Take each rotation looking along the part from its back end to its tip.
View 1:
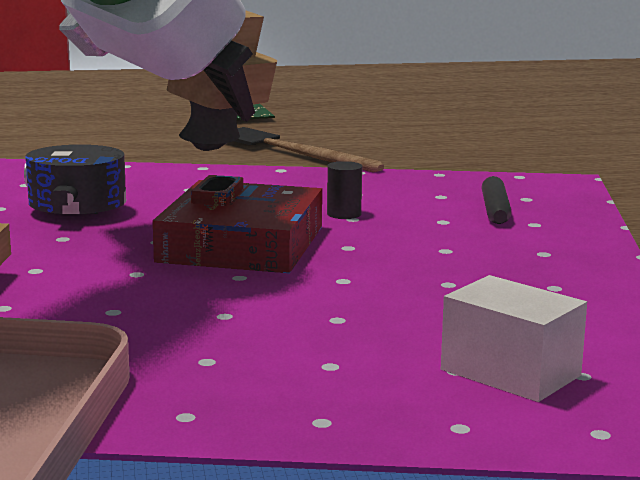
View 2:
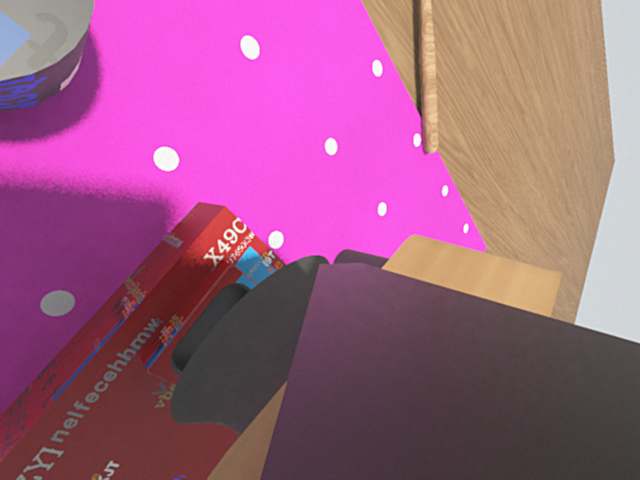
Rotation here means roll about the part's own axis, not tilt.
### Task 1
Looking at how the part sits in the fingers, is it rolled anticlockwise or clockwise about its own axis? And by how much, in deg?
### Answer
anticlockwise, 17°
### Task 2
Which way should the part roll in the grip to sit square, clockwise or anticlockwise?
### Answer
clockwise
